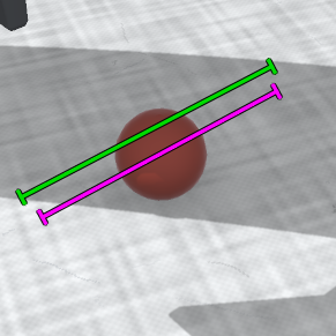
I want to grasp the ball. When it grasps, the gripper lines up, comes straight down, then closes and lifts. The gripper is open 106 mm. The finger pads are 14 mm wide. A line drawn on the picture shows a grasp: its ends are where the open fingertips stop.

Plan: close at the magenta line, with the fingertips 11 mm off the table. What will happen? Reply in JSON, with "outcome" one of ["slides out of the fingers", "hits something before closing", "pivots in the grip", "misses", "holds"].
{"outcome": "holds"}
